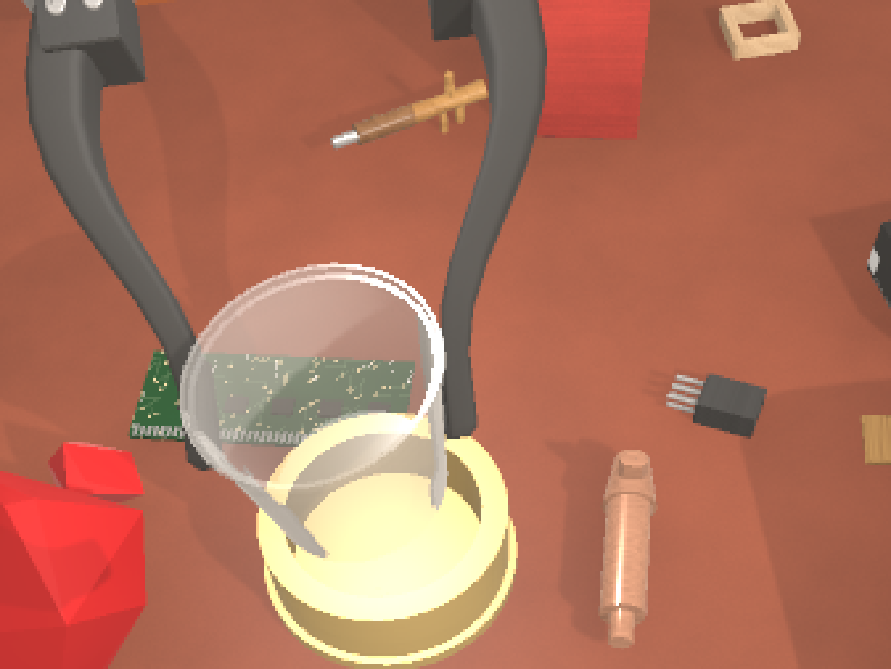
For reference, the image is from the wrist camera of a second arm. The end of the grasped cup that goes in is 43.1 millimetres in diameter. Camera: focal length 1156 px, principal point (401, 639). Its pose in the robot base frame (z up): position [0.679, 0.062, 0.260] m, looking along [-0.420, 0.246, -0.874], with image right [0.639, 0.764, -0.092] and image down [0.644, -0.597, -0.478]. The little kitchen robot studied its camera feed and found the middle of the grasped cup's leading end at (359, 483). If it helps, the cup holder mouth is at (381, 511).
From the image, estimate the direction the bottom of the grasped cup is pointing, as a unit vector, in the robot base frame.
[0.03, 0.13, -0.99]

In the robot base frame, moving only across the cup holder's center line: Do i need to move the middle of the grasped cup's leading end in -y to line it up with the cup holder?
no

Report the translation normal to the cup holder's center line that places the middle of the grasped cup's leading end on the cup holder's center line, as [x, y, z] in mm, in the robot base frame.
[2.7, 3.0, 0.0]

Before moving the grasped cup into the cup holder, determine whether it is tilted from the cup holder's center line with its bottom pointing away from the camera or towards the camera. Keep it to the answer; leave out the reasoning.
away

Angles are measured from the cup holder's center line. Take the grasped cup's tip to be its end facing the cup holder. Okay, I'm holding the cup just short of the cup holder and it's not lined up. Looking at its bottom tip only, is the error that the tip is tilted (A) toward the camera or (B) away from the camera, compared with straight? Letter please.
B

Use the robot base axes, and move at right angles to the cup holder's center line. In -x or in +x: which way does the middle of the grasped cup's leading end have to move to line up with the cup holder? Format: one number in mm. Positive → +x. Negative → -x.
2.7

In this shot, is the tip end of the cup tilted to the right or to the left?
It's tilted to the right.

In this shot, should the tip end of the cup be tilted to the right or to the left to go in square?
It should be tilted to the left.

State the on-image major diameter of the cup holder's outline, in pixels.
199 px

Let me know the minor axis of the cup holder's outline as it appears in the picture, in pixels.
162 px

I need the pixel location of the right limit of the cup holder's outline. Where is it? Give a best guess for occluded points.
(479, 492)

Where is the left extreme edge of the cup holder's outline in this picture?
(283, 530)

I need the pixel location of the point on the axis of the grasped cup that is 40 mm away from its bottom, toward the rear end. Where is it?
(314, 382)

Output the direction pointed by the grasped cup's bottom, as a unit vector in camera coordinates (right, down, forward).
[0.21, 0.41, 0.89]

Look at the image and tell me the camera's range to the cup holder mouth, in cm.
29.1 cm

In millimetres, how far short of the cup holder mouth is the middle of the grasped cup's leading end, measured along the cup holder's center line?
11.7 mm

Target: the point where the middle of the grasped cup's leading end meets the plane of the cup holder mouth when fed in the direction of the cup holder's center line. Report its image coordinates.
(365, 511)

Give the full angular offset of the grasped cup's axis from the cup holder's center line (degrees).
8°
